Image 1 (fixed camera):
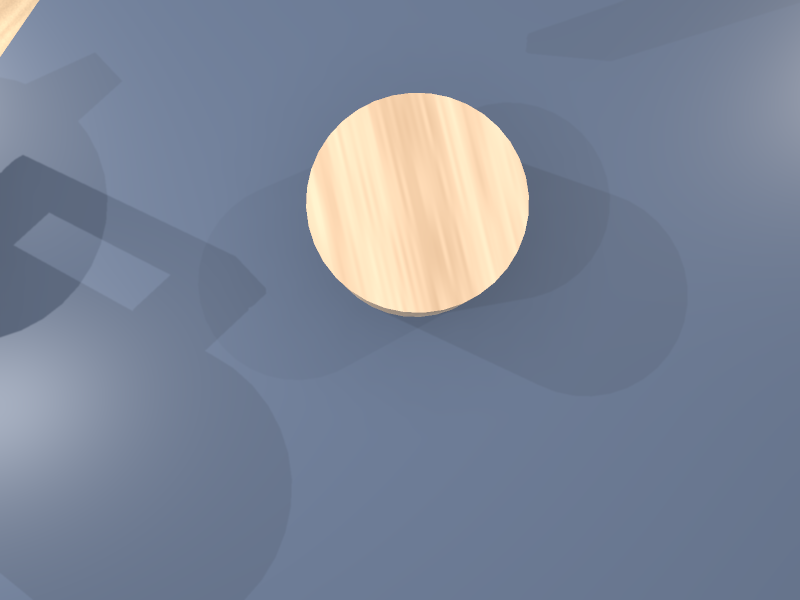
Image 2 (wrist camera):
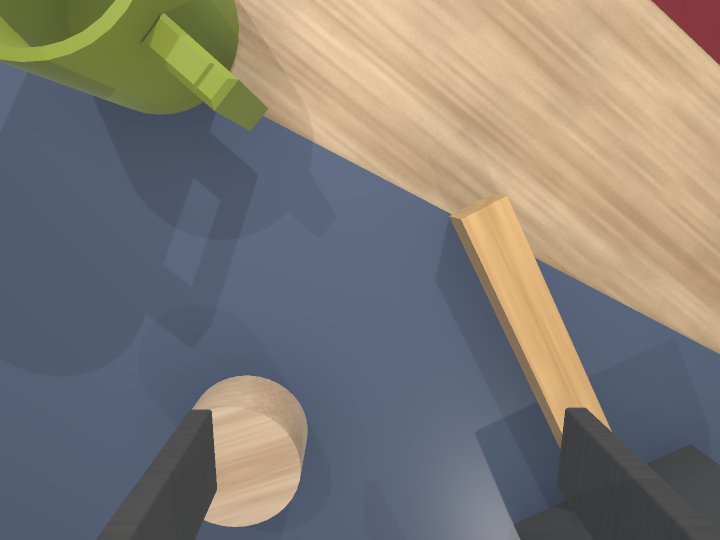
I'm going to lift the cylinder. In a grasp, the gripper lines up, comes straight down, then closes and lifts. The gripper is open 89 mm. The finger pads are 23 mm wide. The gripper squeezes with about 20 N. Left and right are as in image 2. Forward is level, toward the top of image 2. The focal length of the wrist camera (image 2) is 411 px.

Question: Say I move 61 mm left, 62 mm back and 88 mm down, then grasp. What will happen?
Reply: It's held firmly, and lifts cleanly.
